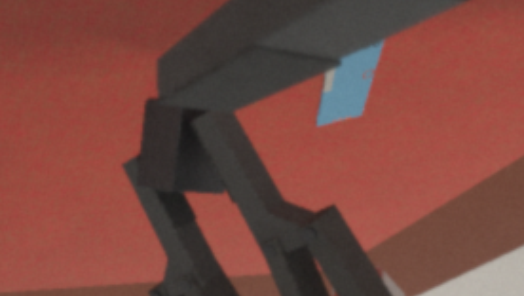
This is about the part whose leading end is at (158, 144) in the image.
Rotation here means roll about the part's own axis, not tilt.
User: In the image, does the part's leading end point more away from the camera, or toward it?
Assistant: toward
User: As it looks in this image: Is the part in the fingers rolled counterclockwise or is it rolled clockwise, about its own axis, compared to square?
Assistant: clockwise
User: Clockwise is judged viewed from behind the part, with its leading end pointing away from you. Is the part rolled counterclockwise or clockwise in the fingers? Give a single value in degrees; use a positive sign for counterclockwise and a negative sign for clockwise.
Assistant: 29
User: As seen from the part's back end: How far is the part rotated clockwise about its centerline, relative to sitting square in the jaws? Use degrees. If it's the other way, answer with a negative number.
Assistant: -29
